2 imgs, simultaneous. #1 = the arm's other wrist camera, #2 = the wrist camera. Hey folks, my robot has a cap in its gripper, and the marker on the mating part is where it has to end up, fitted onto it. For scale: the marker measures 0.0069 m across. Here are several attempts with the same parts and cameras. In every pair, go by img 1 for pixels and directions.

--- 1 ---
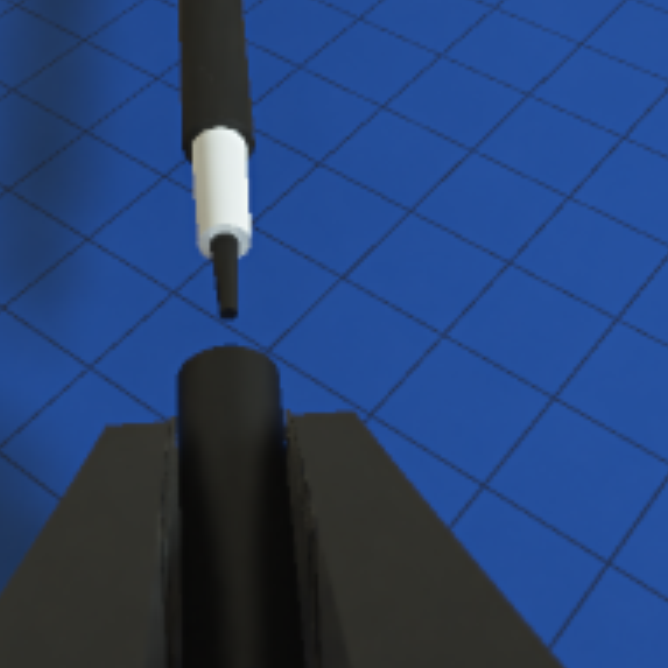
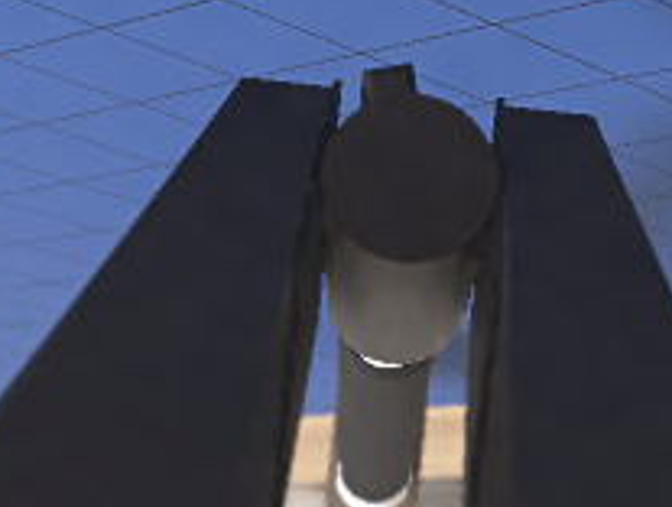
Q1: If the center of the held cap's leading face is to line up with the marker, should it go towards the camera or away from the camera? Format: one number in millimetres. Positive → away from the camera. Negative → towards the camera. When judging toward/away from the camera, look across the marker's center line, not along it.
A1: 5.4
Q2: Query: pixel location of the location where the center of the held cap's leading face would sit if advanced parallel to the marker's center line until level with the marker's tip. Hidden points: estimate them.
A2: (222, 281)

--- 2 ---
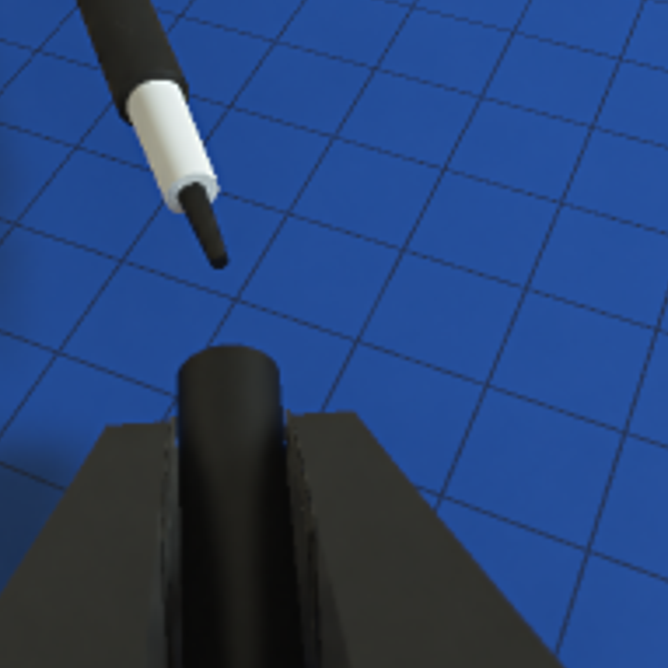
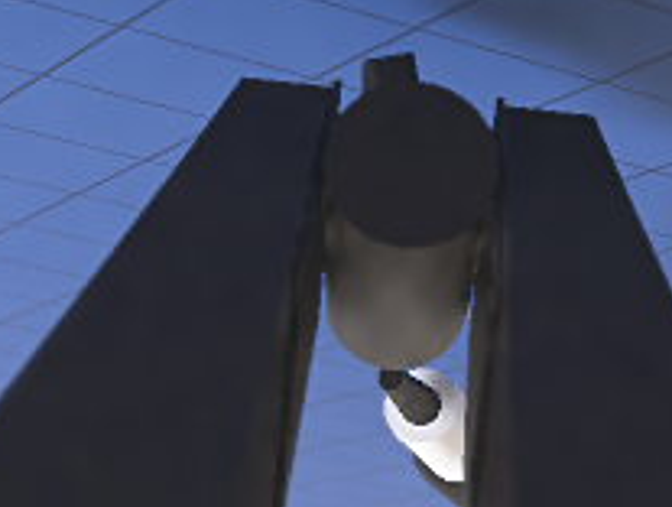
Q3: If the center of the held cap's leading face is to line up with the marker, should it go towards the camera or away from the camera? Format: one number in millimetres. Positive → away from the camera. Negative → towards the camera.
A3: -2.6
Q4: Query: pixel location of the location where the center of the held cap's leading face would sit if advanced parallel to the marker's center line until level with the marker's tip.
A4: (195, 290)
